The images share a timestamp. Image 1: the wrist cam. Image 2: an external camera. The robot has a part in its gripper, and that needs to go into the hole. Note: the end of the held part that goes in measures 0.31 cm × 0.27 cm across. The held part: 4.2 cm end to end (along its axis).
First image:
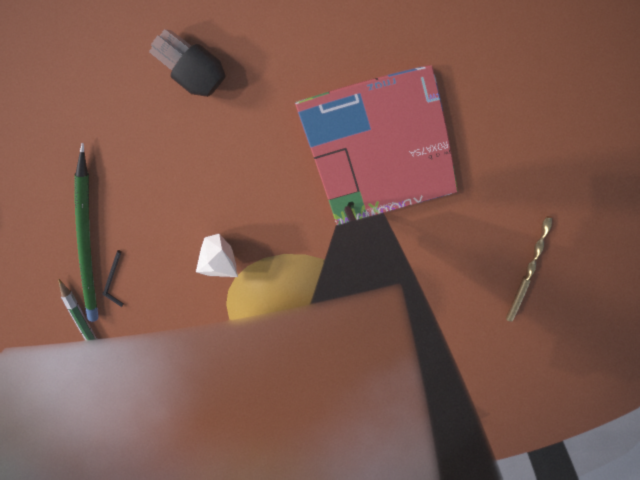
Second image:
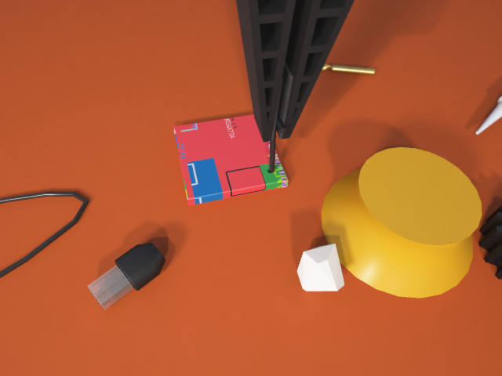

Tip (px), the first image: (347, 208)
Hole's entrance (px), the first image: (351, 205)
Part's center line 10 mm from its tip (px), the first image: (351, 217)
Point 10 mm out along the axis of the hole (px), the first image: (352, 214)
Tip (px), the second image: (272, 171)
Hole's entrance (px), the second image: (270, 170)
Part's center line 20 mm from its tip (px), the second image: (272, 144)
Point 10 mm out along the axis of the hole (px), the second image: (271, 159)
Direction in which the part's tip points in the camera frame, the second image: [0.02, 0.67, 0.75]
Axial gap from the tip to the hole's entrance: 2.1 mm
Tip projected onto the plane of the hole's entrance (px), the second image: (271, 173)
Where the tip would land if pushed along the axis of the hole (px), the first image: (347, 206)
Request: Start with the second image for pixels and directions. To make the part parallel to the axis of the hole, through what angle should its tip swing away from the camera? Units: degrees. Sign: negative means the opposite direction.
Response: +5
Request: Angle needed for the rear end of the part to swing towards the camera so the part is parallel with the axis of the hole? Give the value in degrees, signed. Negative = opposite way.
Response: +5
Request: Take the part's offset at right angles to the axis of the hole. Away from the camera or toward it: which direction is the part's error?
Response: Toward the camera.
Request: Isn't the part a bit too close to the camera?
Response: Yes
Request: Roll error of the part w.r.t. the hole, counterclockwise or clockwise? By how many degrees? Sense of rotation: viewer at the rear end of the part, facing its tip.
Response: Hard to tell from this view: probably between 5° clockwise and 31° counterclockwise. I'd look again from closer, or from another side.
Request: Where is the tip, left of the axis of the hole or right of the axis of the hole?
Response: Right
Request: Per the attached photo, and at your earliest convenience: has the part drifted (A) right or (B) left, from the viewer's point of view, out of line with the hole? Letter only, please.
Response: A
